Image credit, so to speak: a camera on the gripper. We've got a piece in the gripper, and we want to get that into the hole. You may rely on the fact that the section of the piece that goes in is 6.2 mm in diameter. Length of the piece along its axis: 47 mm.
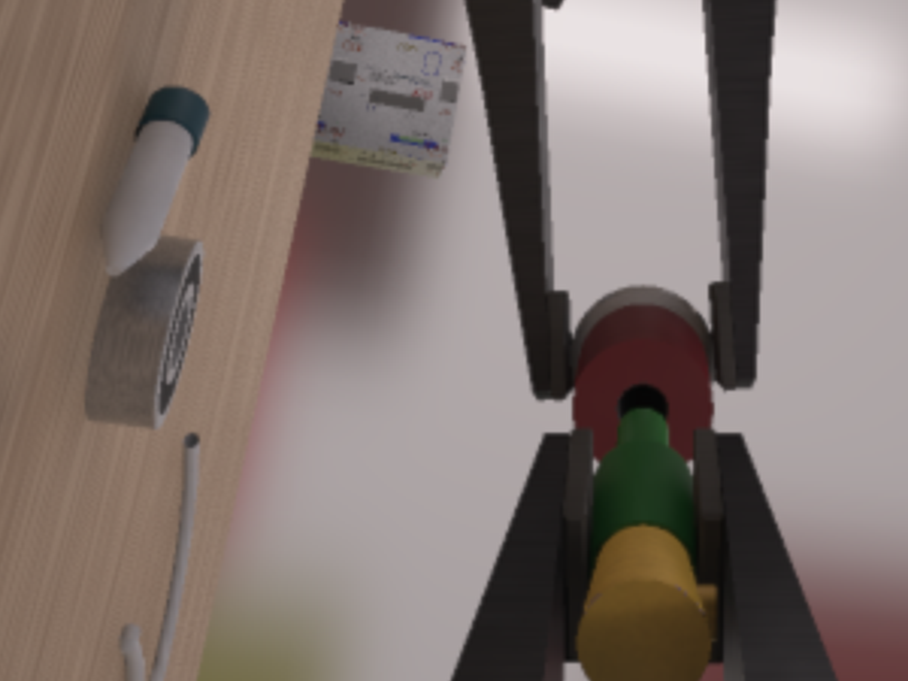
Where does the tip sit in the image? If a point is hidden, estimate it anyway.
(642, 432)
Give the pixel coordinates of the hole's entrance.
(642, 409)
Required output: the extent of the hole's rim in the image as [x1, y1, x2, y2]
[618, 385, 667, 433]
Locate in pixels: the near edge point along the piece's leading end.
(642, 407)
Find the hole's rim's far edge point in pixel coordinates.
(642, 433)
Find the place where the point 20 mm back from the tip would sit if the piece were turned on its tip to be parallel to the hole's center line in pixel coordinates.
(643, 503)
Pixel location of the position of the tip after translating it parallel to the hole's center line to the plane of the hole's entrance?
(642, 393)
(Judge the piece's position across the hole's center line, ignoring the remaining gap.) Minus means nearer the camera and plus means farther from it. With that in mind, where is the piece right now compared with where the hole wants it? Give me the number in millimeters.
-2 mm
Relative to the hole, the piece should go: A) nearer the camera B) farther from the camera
B
